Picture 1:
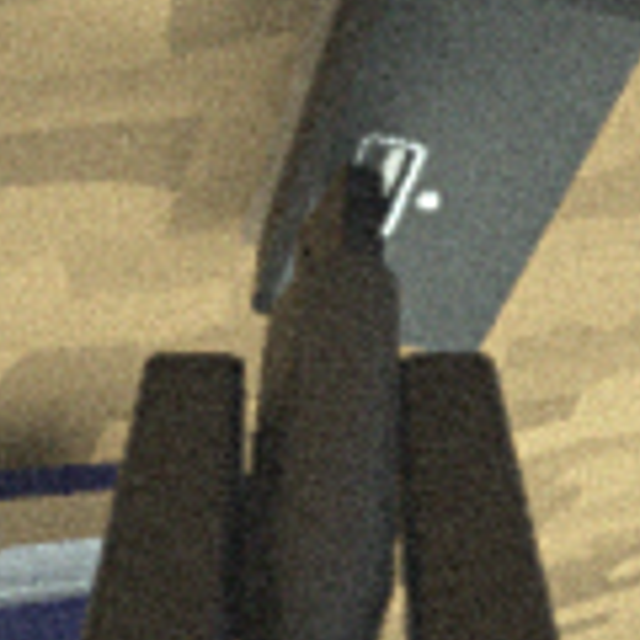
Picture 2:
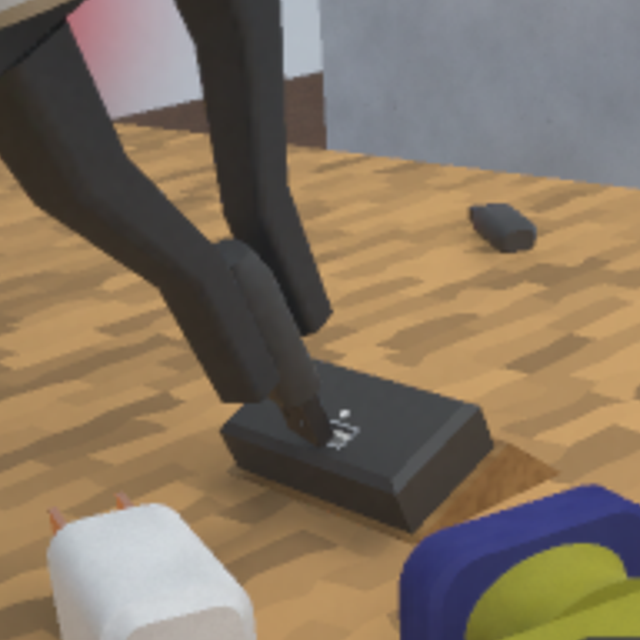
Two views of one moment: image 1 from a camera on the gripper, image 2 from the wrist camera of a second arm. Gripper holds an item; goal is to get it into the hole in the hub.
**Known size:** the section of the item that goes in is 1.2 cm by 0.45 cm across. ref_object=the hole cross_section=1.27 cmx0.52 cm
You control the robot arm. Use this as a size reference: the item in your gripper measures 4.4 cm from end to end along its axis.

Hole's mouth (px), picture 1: (377, 186)
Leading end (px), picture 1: (340, 201)
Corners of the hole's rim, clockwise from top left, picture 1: (369, 137), (420, 149), (384, 232), (336, 221)
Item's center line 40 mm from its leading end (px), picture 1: (309, 621)
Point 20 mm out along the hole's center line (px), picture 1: (373, 356)
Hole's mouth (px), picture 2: (327, 431)
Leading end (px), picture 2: (312, 433)
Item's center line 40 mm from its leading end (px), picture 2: (236, 271)
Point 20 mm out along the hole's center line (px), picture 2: (293, 355)
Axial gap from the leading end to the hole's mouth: 3 mm
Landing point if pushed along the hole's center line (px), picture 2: (317, 443)
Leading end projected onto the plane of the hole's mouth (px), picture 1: (341, 180)
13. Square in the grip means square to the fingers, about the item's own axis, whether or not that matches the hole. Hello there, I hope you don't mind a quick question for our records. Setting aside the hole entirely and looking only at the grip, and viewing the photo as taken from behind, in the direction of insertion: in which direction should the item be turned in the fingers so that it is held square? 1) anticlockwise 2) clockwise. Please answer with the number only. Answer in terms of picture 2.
1
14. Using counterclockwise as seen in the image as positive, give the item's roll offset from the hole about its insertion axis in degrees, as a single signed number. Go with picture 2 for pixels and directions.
-10.0
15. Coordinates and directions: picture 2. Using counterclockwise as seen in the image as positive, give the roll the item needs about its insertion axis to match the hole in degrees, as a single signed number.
10.0
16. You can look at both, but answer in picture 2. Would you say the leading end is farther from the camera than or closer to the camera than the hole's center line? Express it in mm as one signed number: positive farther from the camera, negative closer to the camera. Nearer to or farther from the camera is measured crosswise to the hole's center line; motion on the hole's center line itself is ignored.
-2
